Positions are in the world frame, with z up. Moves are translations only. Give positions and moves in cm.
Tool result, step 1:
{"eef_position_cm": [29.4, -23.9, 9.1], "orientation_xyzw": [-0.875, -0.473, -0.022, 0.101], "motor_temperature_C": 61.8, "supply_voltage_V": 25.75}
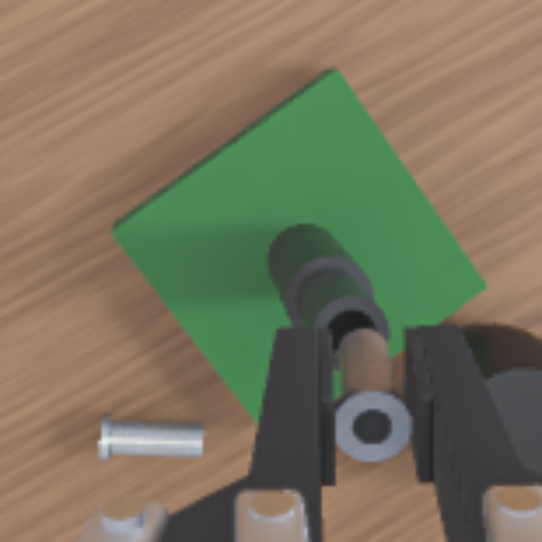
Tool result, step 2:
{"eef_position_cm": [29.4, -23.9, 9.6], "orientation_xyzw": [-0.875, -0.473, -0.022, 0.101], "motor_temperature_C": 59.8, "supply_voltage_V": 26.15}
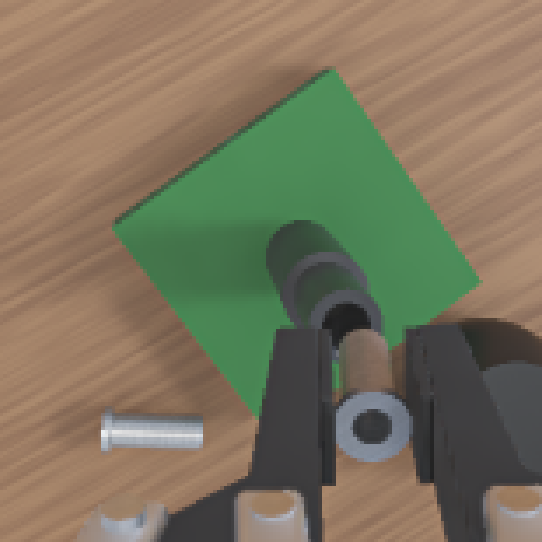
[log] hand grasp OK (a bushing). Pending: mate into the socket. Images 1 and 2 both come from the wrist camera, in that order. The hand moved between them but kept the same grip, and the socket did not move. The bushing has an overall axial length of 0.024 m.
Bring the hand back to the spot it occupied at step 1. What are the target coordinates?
[29.4, -23.9, 9.1]

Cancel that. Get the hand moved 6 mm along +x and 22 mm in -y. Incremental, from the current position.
[0.6, -2.2, 0.0]
